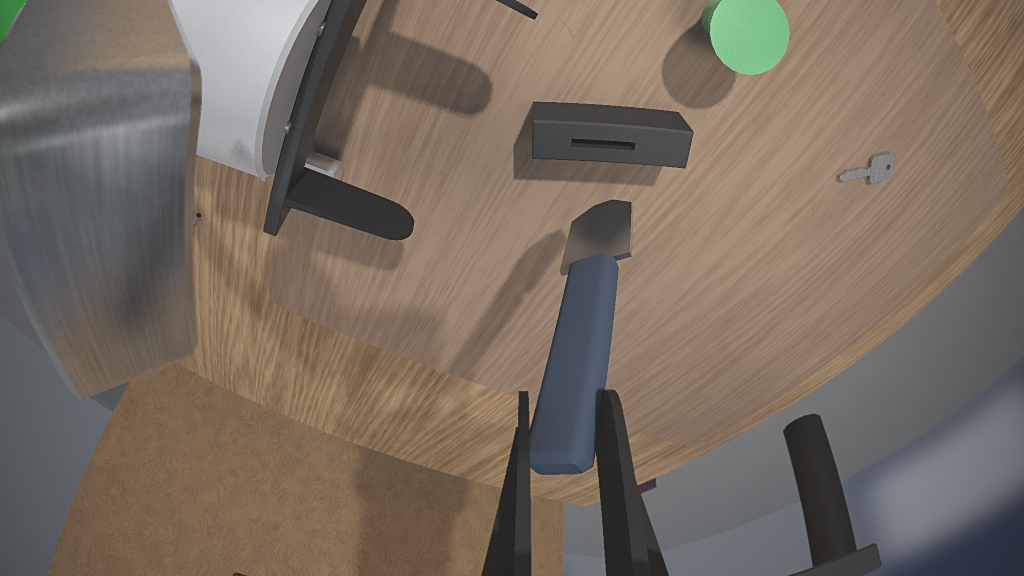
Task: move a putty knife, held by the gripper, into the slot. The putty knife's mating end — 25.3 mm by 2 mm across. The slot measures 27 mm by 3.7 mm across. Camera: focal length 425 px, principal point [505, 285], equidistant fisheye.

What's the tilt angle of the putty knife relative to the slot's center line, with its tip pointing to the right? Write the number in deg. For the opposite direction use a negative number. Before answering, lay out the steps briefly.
Tip at [603, 203]
50 mm back along its center line: [590, 287]
If it were straight, that would be at [620, 291]
The difference has a component of 28.0 px to the left
At about 3.24 px/mm, that's 28.0 / 3.24 = 8.6 mm
Its back end leans asin(8.6 / 50) = 10° that way, so its tip points to the right
=> 10

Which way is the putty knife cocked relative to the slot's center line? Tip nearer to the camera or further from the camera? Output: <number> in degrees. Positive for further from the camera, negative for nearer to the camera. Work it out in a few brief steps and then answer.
Tip at [603, 203]
50 mm back along its center line: [590, 287]
If it were straight, that would be at [620, 291]
The difference has a component of 7.8 px nearer to the camera
At about 2.34 px/mm, that's 7.8 / 2.34 = 3.3 mm
Its back end leans asin(3.3 / 50) = 4° that way, so its tip points further from the camera
=> 4

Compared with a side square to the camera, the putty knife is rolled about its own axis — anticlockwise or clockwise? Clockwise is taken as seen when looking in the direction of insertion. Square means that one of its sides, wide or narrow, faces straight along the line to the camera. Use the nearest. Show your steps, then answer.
Across its tip, its midline runs from [594, 206] to [612, 200]
Square to the camera, that would run from [593, 201] to [613, 204]
So it's rolled about 31° anticlockwise
=> Anticlockwise

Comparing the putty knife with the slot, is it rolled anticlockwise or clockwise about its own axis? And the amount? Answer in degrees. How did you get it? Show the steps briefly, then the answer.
Across its tip, its midline runs from [594, 206] to [612, 200]
Matched to the slot, that would run from [593, 201] to [613, 204]
So it's rolled about 31° anticlockwise
=> 31° anticlockwise

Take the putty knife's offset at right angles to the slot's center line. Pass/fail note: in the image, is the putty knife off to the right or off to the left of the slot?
Off to the left

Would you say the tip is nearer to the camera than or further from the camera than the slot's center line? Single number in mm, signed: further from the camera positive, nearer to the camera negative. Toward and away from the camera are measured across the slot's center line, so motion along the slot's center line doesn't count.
15.6

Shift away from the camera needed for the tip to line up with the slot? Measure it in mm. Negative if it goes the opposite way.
-15.6

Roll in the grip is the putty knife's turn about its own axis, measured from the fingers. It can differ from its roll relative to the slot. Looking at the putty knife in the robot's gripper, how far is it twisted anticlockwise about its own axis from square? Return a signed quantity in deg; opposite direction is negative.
31
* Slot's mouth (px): [603, 144]
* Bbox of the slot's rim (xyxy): [571, 138, 635, 150]
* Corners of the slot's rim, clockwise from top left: [571, 138], [635, 142], [634, 150], [571, 146]
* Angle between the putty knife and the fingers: 14°
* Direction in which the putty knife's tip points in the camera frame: [0.25, -0.66, 0.70]
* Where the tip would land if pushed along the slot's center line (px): [598, 178]
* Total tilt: 11°
